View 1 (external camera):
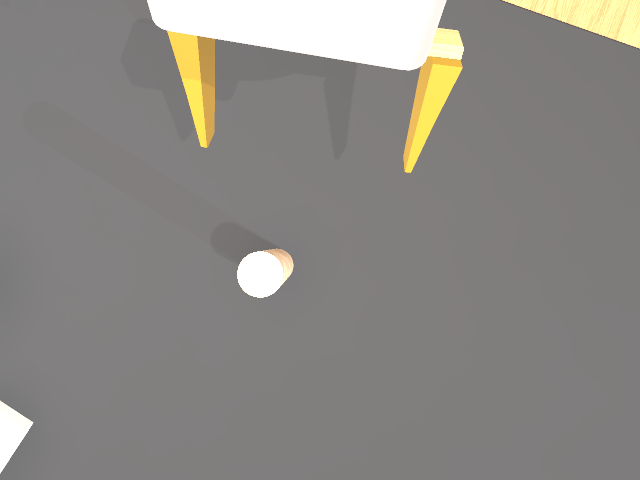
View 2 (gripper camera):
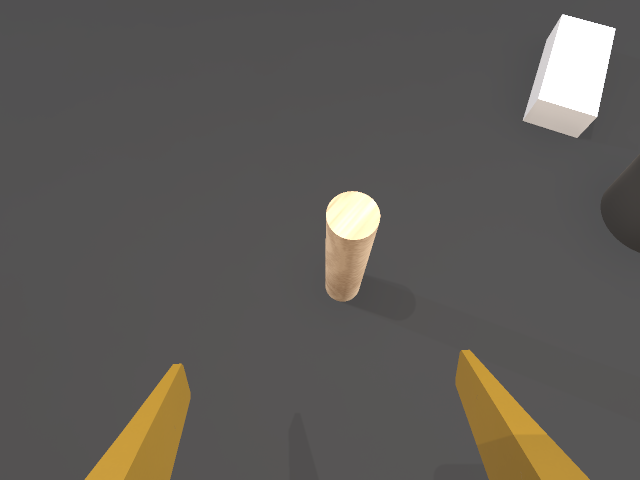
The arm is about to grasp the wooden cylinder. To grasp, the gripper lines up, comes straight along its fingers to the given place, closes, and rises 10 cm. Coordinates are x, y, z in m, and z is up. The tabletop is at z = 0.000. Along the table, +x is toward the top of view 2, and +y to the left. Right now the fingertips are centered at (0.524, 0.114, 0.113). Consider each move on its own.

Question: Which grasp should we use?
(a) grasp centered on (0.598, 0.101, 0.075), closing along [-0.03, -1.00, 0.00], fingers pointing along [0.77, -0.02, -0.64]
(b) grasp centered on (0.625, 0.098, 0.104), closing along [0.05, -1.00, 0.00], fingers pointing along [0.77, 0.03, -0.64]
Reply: (a)
